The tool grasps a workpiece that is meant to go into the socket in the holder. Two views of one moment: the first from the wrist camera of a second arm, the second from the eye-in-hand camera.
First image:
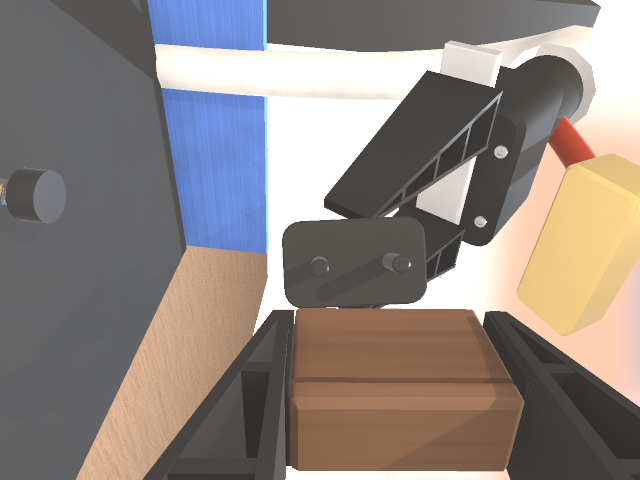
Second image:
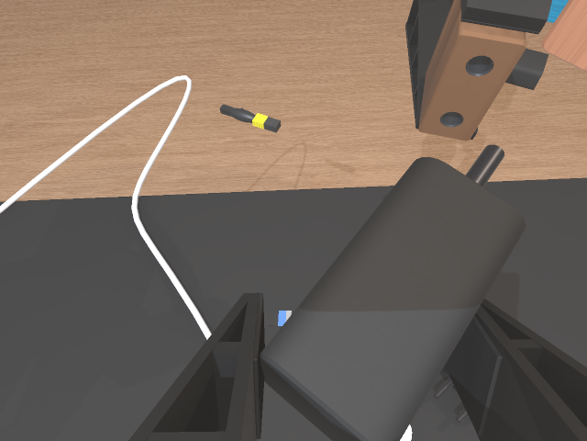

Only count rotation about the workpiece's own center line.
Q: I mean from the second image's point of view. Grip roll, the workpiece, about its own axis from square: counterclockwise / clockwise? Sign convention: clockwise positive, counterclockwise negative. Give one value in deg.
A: 4
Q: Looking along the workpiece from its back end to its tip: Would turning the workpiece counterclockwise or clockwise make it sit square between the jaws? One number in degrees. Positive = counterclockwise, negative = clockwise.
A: 4
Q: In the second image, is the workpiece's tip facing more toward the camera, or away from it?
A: Away
